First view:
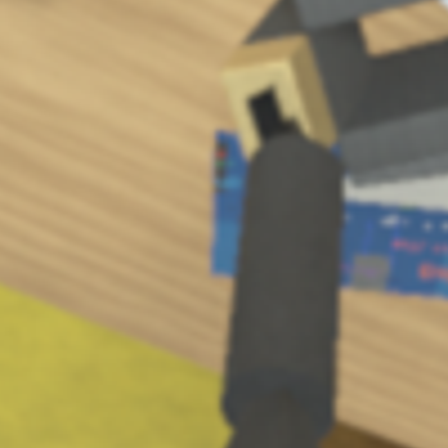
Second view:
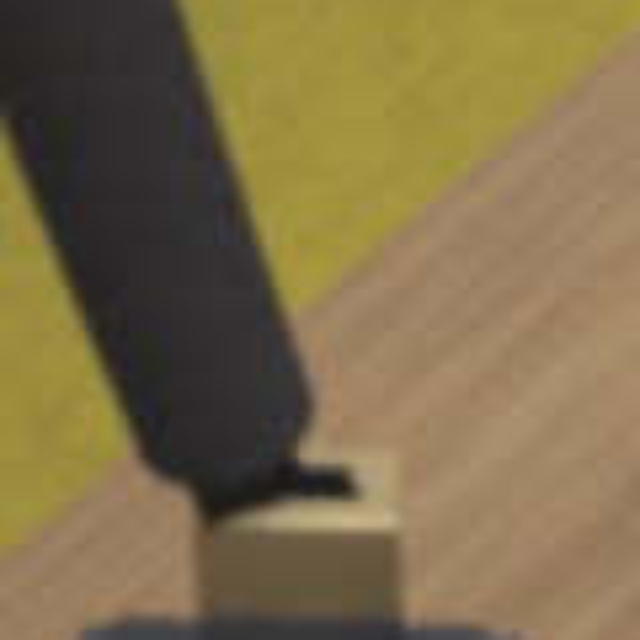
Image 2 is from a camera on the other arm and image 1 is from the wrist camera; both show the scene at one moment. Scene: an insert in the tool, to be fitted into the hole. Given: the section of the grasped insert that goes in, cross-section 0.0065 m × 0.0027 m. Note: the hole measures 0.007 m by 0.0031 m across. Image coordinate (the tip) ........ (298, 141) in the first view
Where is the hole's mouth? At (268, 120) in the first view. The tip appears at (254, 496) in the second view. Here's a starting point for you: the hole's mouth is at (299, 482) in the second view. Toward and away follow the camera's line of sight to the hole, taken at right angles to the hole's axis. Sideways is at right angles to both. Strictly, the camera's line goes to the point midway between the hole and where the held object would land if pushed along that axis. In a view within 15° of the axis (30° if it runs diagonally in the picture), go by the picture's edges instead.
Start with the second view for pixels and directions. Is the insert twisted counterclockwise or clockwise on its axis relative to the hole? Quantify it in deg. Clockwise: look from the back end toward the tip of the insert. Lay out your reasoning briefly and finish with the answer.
Across its tip, its midline runs from (201, 513) to (307, 478)
Matched to the hole, that would run from (200, 503) to (308, 488)
So it's rolled about 15° counterclockwise
Answer: 15 deg counterclockwise

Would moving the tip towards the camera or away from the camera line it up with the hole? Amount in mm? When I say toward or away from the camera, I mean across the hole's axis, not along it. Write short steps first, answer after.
The second view: tip at (254, 496), hole at (299, 482)
The first view: tip at (298, 141), hole at (268, 120)
Let g be the gap along the axis, d the offset away from the second view's camera, and s the offset to the right in the second view
s ≈ -2.6 mm
In the second view it looks -0.7 mm out along the axis: 0.82 g + 0.58 d + 0.01 s = -0.7
In the first view it looks 3.7 mm across the axis (right is positive): -0.59 d - 0.8 s = 3.7
Solving: g = 1.1 mm, d = -2.7 mm
Answer: 2.7 mm away

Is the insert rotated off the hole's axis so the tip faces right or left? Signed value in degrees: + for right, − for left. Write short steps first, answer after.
Tip at (254, 496)
30 mm back along its center line: (91, 69)
If it were straight, that would be at (232, 4)
The difference has a component of 139.9 px left
At about 20.31 px/mm, that's 139.9 / 20.31 = 6.9 mm
Its back end leans asin(6.9 / 30) = 13° that way, so its tip points right
Answer: 13

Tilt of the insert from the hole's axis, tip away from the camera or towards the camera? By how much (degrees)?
9 deg away
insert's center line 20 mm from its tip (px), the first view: (288, 268)
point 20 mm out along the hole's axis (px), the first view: (203, 213)
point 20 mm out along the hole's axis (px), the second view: (289, 175)
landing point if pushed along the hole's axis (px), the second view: (255, 511)
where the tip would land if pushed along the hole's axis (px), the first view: (301, 136)
